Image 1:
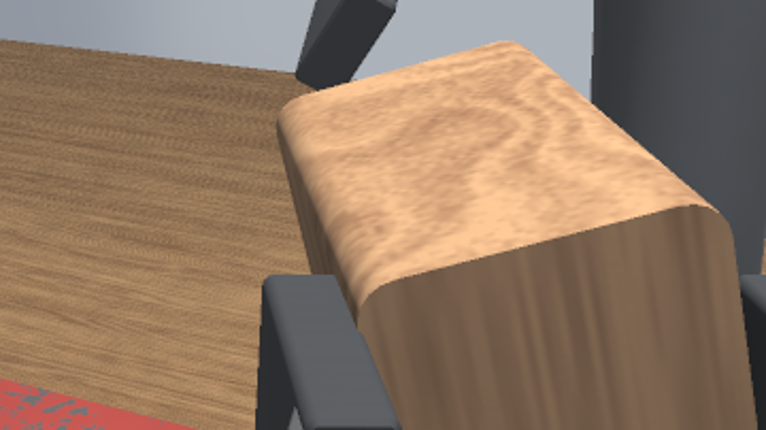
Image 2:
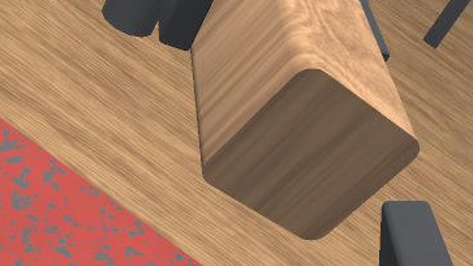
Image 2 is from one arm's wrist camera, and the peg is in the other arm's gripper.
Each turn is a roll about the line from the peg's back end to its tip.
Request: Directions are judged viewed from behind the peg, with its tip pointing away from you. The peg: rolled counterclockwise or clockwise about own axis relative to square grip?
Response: Counterclockwise
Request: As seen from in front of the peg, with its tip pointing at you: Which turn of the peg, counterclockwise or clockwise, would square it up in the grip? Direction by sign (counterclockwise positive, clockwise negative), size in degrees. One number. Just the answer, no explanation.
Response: 16
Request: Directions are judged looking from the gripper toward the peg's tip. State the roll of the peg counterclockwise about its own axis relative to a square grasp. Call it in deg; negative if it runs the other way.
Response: 16
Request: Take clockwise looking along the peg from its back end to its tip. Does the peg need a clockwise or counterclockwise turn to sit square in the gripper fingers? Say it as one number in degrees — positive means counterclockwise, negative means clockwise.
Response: -16
